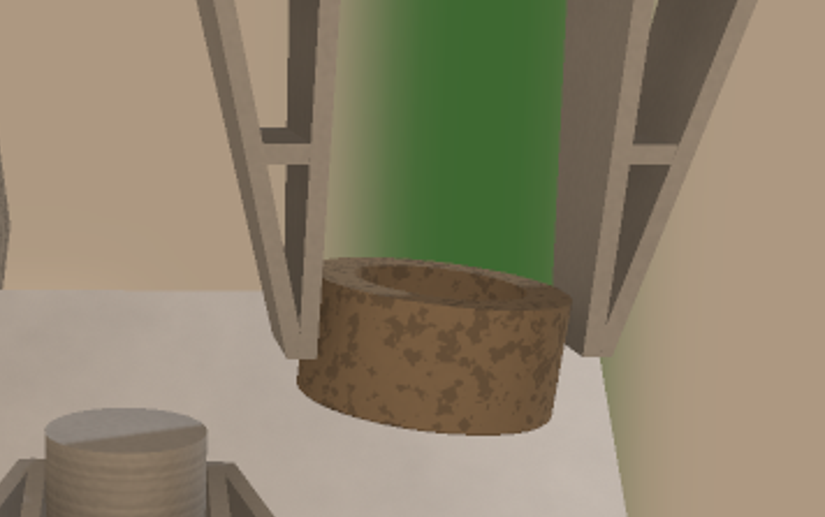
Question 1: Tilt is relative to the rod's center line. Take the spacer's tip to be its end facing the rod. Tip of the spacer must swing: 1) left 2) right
2

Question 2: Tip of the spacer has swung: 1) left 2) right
1

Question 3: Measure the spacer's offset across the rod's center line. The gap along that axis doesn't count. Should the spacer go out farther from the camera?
No

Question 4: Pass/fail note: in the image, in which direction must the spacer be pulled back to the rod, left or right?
Left

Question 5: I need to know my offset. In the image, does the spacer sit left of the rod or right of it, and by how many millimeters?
Right of it, 31.5 mm

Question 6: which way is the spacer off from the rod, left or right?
right
